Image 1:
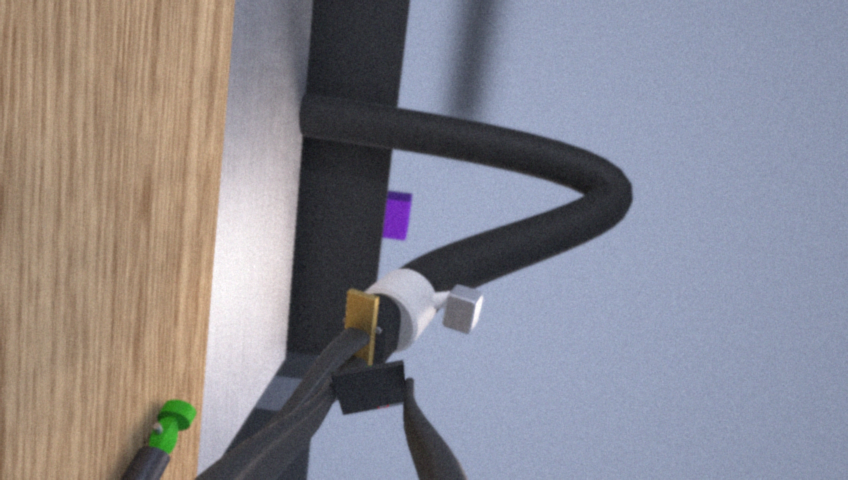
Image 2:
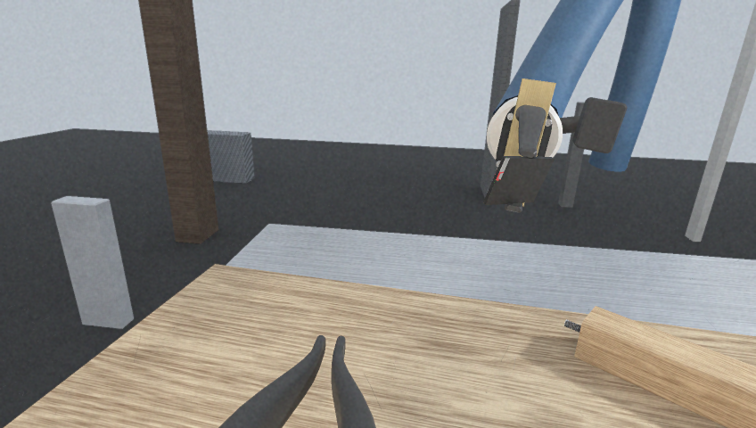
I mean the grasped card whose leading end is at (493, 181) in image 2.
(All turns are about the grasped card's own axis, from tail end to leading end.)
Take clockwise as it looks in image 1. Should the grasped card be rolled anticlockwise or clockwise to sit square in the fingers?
Clockwise
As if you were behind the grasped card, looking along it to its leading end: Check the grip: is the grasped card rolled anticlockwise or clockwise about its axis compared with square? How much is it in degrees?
11.4° anticlockwise
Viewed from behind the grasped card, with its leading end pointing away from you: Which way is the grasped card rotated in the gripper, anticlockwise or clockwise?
Anticlockwise
